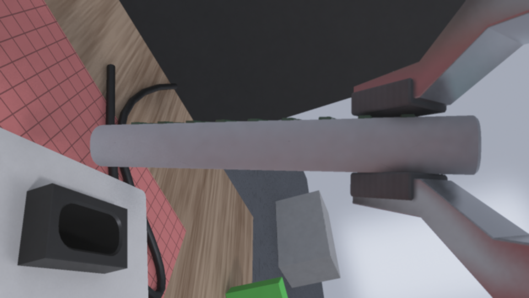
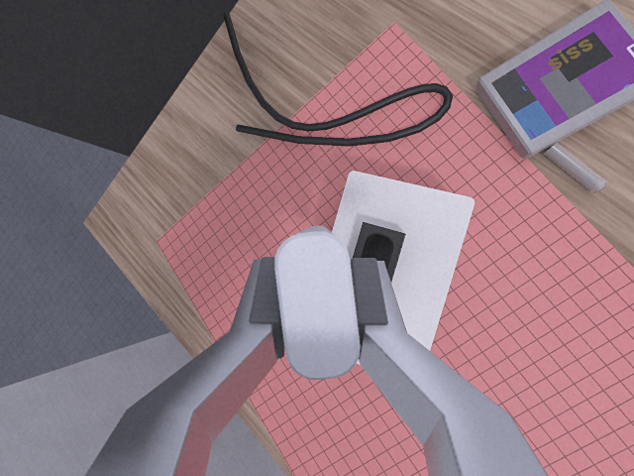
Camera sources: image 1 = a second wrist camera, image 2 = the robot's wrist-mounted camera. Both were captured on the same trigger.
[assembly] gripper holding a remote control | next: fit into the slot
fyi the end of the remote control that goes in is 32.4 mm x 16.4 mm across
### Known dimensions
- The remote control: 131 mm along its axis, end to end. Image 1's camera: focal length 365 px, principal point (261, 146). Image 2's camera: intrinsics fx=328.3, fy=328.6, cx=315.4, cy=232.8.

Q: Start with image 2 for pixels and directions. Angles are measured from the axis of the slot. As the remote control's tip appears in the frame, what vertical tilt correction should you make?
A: Tip tilted down

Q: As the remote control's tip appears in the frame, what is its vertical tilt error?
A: Tip tilted up

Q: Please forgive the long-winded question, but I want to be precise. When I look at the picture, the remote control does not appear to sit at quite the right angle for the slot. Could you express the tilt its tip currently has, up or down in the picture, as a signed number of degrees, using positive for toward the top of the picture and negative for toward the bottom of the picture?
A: +5°

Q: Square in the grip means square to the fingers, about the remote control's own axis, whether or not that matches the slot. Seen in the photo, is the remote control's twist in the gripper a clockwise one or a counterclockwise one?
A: It's a counterclockwise twist.

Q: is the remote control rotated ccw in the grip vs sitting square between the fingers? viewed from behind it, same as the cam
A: yes

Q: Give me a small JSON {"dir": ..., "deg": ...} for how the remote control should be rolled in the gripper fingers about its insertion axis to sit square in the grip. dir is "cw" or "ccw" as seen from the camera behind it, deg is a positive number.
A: {"dir": "cw", "deg": 7}

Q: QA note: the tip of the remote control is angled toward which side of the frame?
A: Left

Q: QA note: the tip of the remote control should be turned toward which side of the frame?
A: Right

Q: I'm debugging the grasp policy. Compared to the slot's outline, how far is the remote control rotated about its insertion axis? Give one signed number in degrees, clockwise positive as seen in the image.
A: -23°

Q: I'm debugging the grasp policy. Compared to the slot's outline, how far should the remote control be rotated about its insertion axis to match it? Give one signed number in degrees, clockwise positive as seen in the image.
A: 23°

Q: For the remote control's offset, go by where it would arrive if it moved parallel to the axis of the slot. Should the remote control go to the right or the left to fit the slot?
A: It should go to the right.

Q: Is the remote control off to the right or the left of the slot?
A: It's off to the left.

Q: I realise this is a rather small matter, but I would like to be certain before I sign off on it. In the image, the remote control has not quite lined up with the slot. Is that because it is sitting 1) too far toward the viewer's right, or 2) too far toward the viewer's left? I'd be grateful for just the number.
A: 2

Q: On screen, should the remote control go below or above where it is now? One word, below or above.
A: below

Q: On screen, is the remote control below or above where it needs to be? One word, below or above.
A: above

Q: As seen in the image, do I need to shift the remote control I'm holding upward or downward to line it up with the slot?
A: downward
